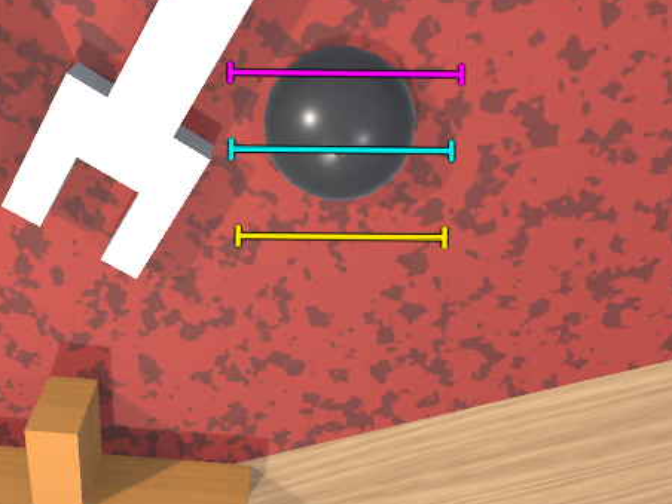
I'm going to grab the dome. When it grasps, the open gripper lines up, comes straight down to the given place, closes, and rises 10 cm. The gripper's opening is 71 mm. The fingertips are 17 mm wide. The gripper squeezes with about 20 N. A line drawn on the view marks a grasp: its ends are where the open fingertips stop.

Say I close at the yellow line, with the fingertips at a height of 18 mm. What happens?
The fingers miss it, and close on air.
